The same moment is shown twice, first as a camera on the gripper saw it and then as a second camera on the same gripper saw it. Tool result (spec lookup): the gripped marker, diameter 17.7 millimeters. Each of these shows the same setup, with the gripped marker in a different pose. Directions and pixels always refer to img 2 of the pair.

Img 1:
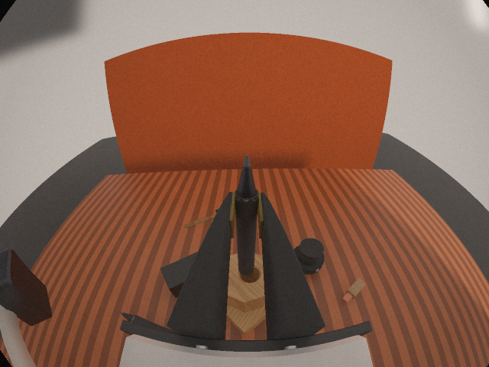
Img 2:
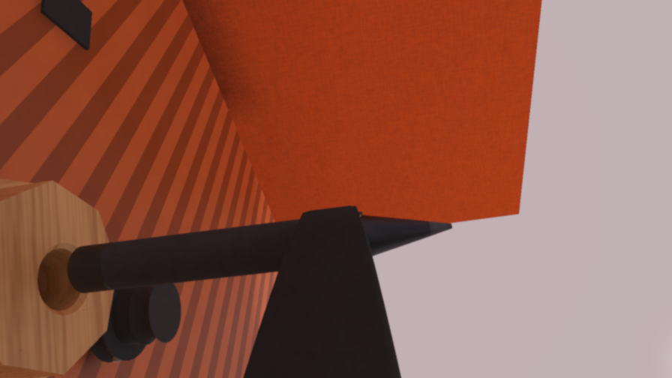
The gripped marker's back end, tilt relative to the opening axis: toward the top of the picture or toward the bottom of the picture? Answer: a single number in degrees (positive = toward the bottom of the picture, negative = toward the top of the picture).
1
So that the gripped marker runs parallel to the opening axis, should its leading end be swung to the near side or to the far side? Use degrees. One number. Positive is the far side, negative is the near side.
1
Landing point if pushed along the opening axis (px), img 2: (59, 272)

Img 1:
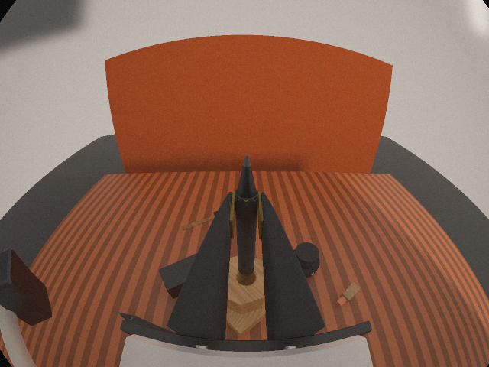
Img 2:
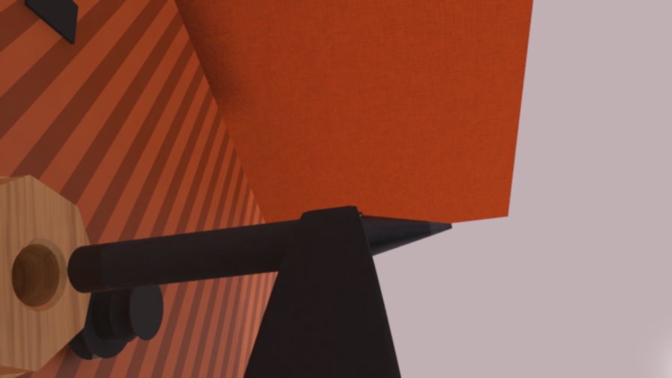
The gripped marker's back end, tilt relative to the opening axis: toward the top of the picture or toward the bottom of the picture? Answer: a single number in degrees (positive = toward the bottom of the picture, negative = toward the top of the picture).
0
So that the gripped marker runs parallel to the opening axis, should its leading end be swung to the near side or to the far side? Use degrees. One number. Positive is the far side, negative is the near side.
0
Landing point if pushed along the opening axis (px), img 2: (41, 274)

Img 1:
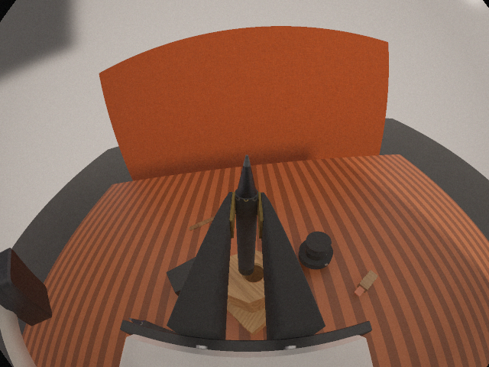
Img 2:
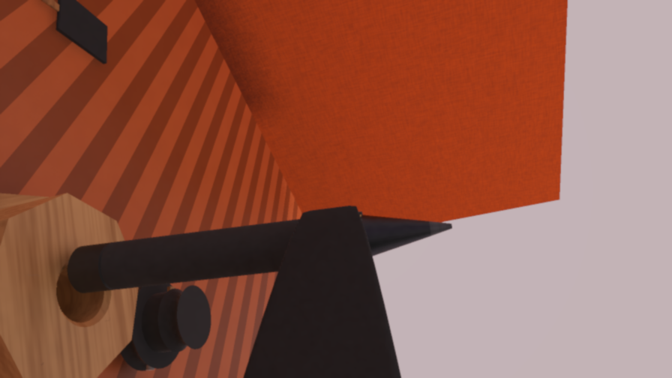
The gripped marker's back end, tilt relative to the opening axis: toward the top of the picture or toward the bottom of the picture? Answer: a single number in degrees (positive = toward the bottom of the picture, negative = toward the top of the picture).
4
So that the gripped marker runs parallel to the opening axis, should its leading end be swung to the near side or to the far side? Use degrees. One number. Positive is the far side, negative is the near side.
6
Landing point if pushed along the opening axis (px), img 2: (75, 271)

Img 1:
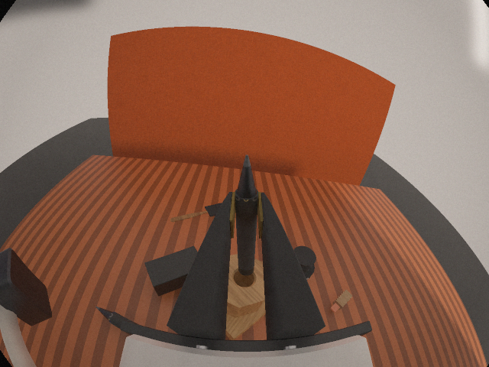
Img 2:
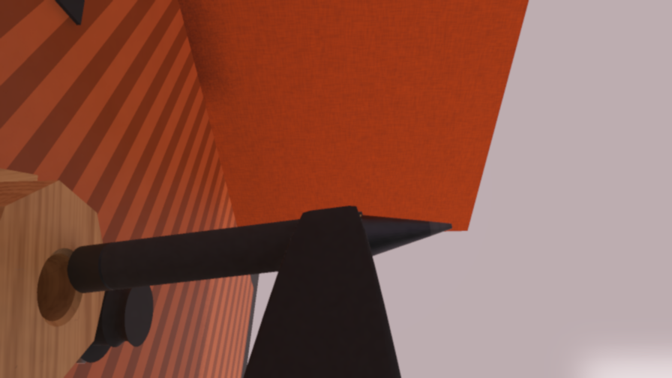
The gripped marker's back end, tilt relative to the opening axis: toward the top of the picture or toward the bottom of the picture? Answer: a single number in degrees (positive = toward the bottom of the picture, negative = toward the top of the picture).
-5
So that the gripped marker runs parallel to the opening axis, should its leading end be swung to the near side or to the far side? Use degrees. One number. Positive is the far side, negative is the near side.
-7
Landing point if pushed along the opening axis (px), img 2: (75, 269)

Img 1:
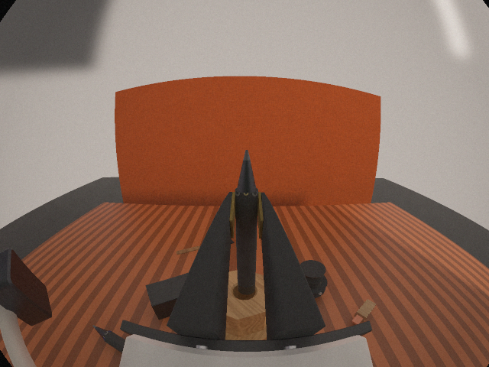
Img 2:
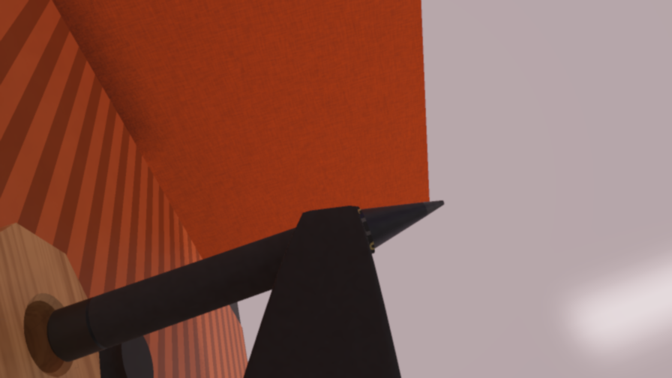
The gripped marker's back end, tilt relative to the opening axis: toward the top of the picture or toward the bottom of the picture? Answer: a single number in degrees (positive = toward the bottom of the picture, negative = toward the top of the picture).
0
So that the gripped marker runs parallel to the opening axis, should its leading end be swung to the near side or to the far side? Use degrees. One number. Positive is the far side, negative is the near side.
0
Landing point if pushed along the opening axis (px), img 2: (55, 338)

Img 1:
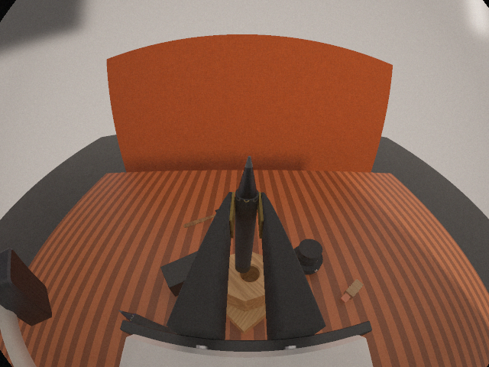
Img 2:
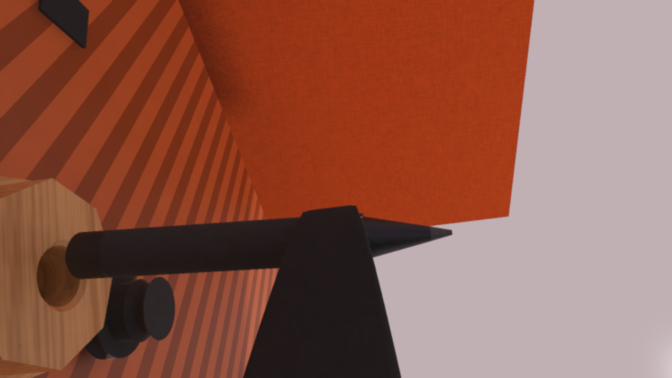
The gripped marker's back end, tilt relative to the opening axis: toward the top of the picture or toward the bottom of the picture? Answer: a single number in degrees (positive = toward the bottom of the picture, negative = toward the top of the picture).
3
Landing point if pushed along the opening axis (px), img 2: (52, 259)
